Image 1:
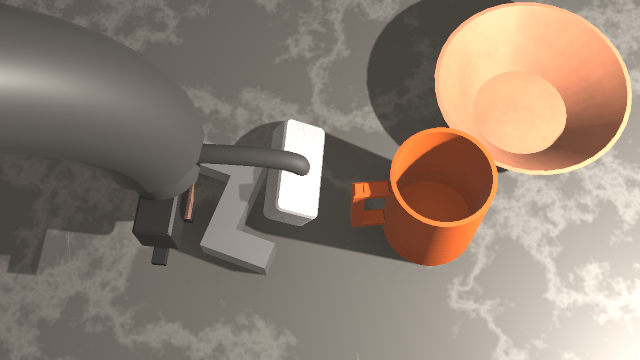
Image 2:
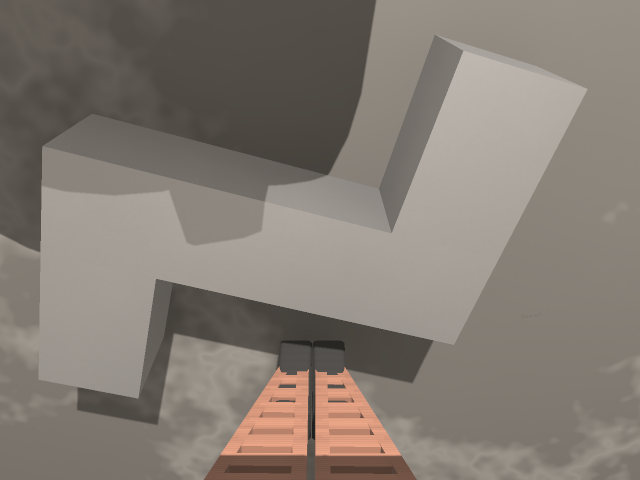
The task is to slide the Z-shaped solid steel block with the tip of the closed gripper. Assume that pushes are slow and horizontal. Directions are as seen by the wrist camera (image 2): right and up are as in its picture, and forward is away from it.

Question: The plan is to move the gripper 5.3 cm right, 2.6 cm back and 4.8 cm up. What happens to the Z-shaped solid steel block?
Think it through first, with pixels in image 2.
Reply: The push goes from (312, 353) to (561, 156).
In image 2, it goes mostly right.
The center of mass is at (275, 230). Projected to the push's height, it's at (276, 220).
The push's line passes below the center of mass.
Pushing right, below the center of mass, turns it counterclockwise.
Answer: It slides, and turns counterclockwise by about 35° (seen from above).
